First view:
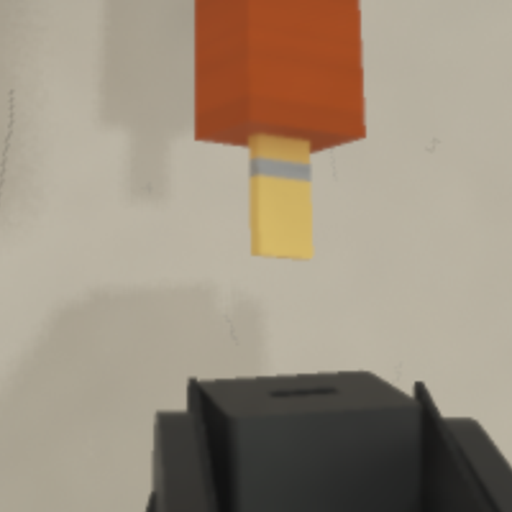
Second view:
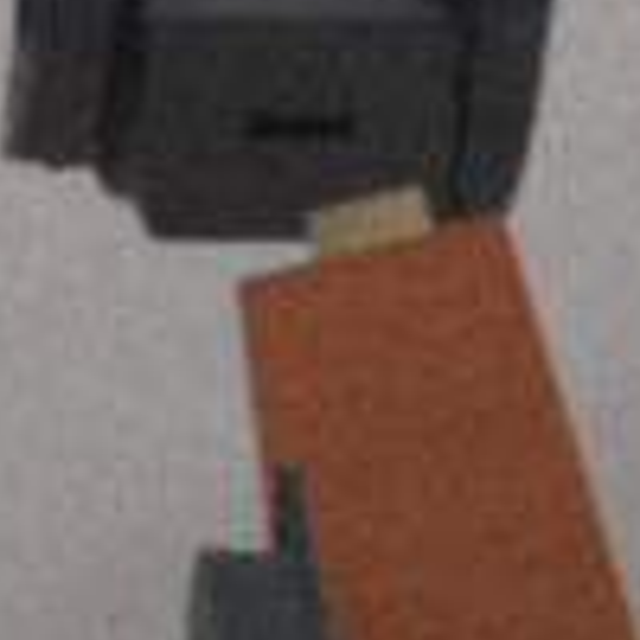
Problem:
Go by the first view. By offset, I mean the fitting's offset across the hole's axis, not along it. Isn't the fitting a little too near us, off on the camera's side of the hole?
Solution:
No
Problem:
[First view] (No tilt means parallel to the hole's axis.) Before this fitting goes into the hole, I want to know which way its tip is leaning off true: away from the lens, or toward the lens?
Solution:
Toward the lens
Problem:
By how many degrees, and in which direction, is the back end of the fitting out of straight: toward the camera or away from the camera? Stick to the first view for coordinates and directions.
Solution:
15.3°, away from the camera
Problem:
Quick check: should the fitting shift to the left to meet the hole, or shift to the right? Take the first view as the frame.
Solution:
It should shift to the right.
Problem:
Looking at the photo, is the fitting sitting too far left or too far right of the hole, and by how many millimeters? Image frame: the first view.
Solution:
Too far left, 2.1 mm
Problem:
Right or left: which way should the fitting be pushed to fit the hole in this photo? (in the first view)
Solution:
It should be pushed to the right.
